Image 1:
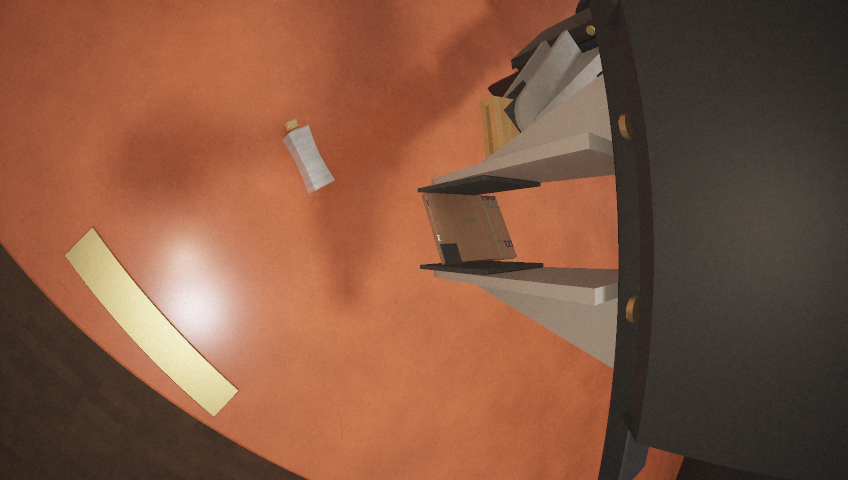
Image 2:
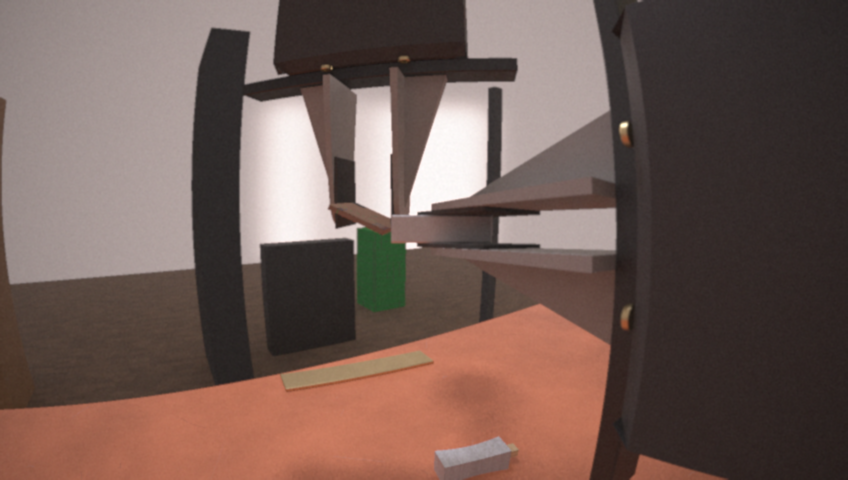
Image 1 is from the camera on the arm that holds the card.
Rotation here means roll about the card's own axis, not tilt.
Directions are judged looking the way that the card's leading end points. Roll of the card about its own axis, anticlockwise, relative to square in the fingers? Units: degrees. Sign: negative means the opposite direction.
24

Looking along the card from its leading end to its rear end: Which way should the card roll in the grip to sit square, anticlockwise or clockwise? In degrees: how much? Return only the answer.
anticlockwise, 24 degrees
